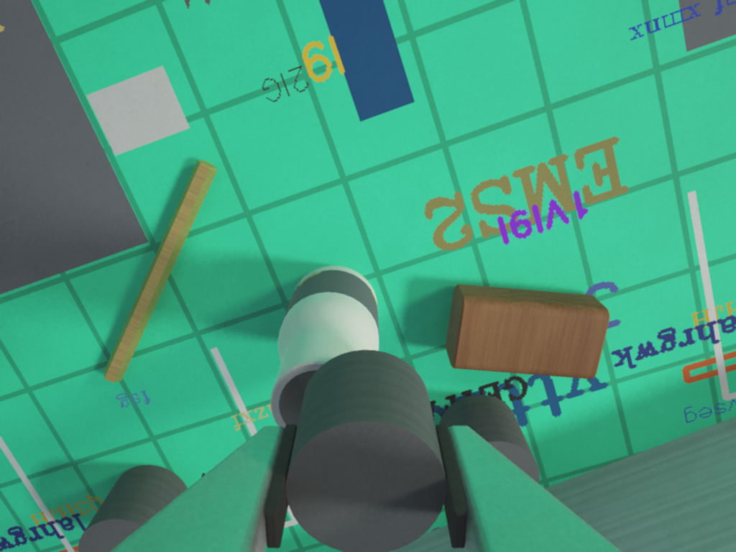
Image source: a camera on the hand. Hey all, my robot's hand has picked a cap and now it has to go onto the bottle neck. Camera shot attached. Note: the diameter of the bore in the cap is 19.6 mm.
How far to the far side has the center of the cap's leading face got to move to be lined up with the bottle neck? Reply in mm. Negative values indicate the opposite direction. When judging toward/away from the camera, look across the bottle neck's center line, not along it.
1.7
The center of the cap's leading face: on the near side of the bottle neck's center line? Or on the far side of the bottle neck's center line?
Near side
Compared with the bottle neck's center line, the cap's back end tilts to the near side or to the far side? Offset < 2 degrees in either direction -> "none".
none
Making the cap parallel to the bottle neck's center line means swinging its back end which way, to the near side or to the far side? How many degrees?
0 degrees
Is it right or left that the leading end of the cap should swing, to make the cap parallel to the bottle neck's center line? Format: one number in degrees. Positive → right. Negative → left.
0
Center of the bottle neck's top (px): (319, 406)
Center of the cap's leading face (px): (366, 406)
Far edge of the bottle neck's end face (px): (316, 447)
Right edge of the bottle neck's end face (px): (367, 409)
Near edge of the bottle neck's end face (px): (321, 362)
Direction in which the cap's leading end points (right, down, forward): [0.00, -0.31, 0.95]
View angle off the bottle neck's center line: 32 degrees
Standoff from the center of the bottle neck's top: 1.7 mm
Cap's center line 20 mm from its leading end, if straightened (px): (365, 476)
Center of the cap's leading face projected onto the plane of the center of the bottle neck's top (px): (366, 401)
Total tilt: 0 degrees
